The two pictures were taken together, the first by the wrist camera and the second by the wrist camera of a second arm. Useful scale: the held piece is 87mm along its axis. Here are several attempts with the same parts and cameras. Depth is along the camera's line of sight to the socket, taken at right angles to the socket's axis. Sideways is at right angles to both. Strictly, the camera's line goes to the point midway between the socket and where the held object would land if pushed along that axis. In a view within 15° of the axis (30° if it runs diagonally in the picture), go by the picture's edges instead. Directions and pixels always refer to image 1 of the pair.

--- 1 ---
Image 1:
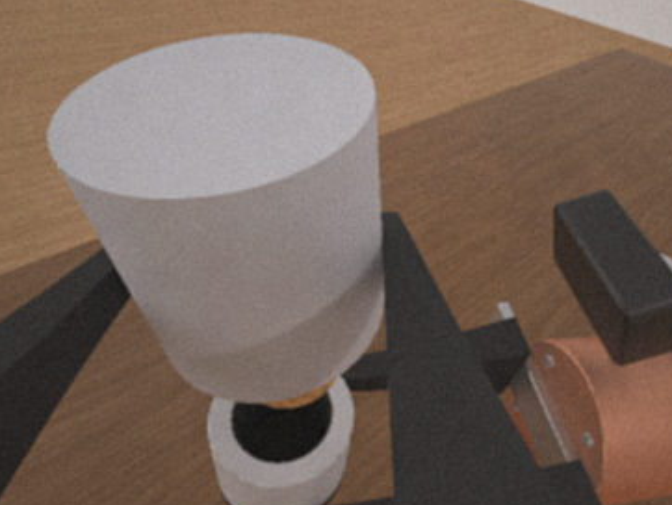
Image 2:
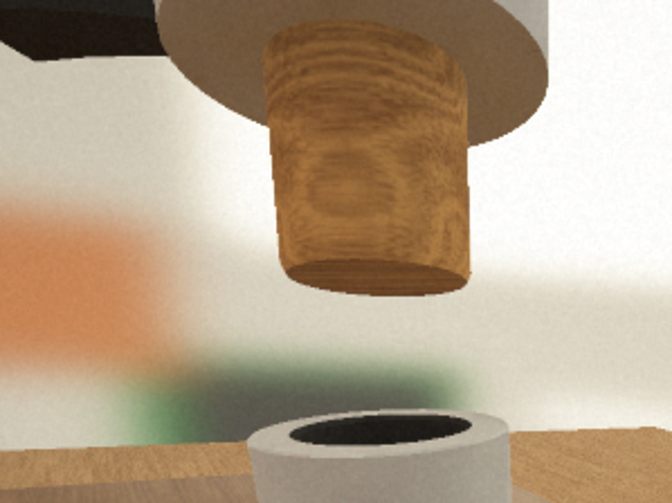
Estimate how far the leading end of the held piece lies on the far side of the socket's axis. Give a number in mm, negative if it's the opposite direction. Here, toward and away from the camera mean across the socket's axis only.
3
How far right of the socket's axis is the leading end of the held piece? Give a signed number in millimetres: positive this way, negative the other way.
3
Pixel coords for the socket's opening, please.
(282, 412)

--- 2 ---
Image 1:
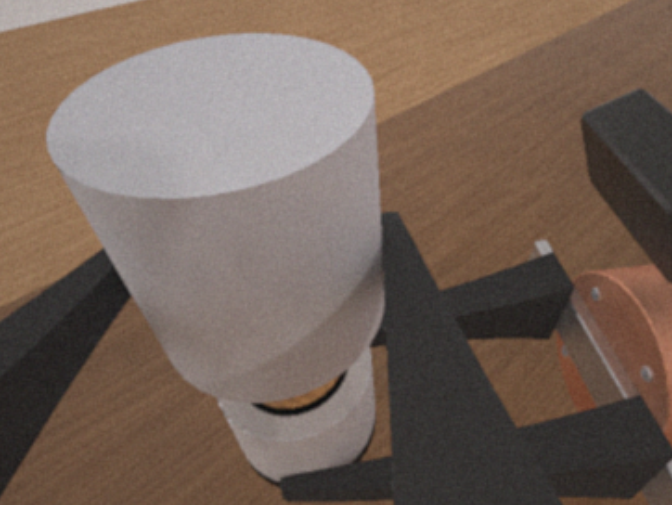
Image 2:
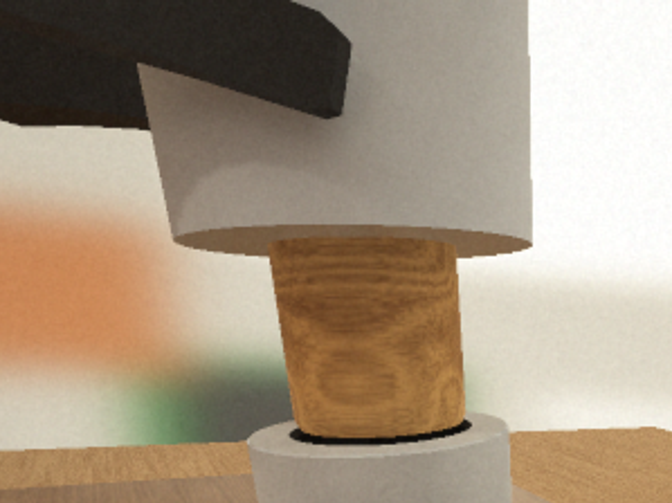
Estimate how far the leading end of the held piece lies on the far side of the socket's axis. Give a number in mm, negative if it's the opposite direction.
0
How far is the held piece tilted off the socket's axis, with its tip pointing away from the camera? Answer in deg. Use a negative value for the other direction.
0
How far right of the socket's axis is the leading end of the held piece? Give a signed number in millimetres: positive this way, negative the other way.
0
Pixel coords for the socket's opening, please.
(294, 364)
